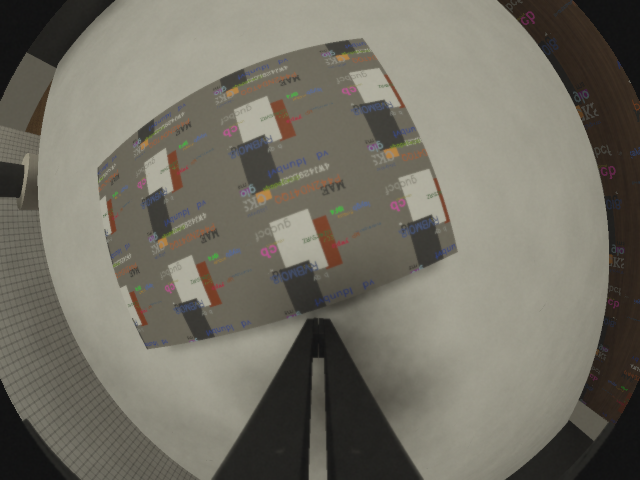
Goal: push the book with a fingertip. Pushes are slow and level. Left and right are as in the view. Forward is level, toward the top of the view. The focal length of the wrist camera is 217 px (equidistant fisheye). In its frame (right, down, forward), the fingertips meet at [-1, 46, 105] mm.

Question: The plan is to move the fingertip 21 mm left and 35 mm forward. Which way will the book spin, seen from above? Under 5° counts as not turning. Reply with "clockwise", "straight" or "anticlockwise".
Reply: straight

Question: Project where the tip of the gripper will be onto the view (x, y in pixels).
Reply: [273, 261]

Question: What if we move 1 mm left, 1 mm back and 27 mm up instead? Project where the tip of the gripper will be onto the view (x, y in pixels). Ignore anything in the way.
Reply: [314, 360]

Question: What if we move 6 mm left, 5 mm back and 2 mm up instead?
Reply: [306, 339]

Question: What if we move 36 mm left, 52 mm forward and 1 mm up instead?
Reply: [244, 226]
